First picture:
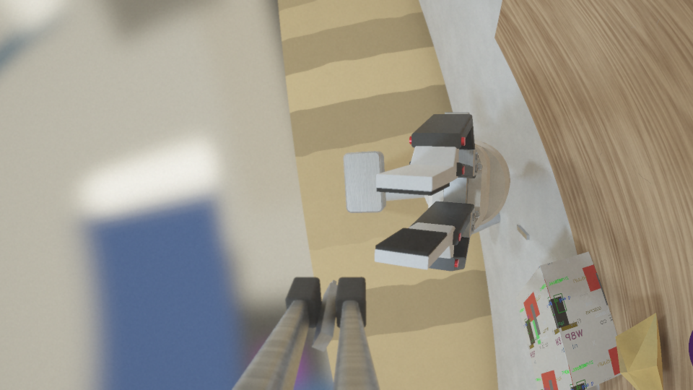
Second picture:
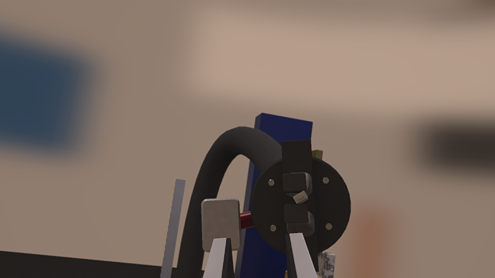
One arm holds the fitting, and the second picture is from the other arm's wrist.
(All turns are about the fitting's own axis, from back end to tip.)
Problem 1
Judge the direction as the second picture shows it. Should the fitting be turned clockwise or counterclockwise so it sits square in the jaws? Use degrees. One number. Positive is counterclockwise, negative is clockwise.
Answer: -28
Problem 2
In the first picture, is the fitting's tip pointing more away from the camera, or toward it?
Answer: Away
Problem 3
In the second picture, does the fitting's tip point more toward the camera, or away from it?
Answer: Toward
